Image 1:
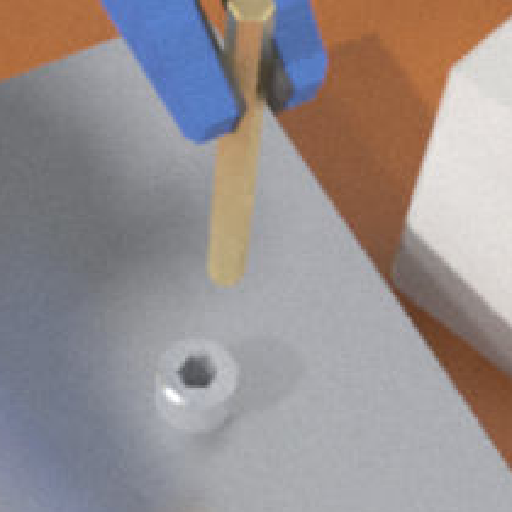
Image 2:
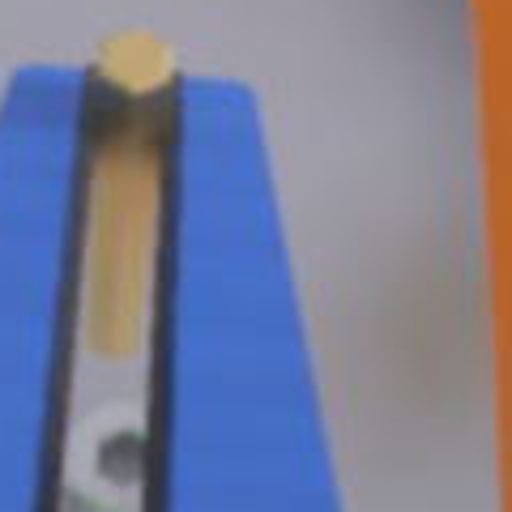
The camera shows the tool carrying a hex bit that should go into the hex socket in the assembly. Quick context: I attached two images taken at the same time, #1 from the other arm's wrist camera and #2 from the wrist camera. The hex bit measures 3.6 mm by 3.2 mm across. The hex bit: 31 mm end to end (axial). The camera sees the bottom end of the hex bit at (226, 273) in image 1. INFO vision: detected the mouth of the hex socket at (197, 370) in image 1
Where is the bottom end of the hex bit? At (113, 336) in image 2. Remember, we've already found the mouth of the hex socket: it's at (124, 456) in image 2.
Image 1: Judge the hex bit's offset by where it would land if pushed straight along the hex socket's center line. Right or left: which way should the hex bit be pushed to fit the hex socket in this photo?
It should be pushed to the left.
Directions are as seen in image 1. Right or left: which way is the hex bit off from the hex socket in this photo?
It's off to the right.
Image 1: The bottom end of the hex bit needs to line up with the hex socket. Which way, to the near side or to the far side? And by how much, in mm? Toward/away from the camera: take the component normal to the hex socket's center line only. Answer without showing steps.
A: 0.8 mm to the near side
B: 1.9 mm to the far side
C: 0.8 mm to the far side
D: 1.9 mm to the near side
C
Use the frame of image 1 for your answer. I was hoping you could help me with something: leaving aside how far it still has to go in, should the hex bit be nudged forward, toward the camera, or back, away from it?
back
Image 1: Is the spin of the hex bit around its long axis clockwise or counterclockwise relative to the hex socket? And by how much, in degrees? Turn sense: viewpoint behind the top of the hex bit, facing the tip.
0°
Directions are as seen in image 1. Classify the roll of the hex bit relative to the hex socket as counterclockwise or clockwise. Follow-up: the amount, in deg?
0°
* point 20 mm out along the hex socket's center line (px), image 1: (211, 245)
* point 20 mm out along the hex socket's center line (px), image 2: (129, 341)
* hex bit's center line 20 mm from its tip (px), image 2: (125, 179)
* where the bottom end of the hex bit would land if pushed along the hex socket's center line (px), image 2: (111, 434)
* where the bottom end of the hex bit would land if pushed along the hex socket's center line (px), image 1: (212, 377)
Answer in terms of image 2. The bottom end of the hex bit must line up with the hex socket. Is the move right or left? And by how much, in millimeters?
0.9 mm right
